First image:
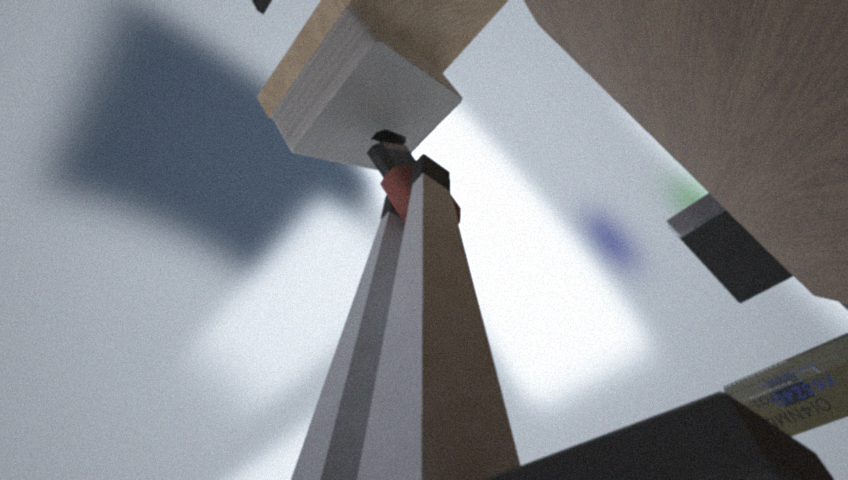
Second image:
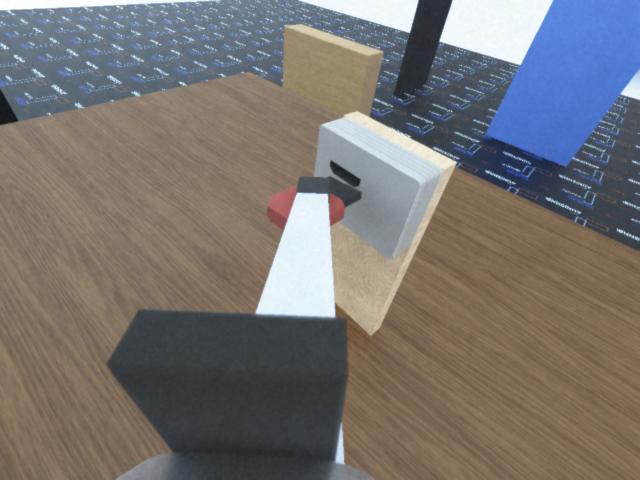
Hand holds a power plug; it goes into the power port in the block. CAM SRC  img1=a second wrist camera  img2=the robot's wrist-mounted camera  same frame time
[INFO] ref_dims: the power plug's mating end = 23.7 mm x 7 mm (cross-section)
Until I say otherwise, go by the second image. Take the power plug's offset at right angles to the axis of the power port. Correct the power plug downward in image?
No

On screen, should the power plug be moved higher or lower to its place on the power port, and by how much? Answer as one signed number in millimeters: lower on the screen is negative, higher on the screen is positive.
+8 mm

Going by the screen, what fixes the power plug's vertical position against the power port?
Bring it higher

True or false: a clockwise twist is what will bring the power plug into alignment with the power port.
True

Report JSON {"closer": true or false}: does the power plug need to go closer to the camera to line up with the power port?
{"closer": false}
